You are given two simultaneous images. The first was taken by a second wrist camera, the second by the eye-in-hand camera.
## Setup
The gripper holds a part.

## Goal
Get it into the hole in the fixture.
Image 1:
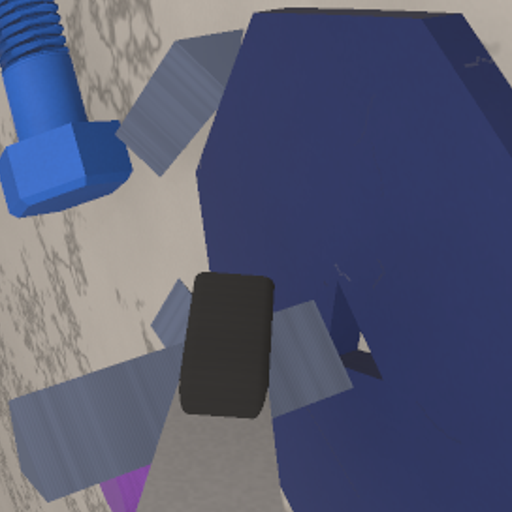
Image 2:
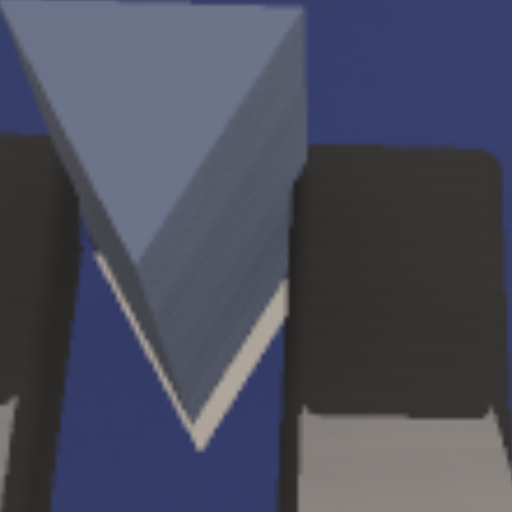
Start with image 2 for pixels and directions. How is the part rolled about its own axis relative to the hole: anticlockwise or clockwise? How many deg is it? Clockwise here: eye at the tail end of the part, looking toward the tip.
0 deg
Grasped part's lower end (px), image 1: (323, 352)
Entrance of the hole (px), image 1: (348, 340)
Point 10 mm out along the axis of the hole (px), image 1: (276, 365)
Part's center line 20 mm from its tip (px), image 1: (172, 405)
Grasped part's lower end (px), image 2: (196, 298)
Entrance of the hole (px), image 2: (205, 308)
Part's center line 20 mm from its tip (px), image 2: (173, 204)
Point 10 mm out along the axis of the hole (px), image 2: (195, 267)
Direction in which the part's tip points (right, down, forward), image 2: [-0.13, 0.27, 0.95]
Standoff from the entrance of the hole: 3.6 mm
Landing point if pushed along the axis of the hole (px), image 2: (200, 312)
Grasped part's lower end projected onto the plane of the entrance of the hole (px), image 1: (348, 343)
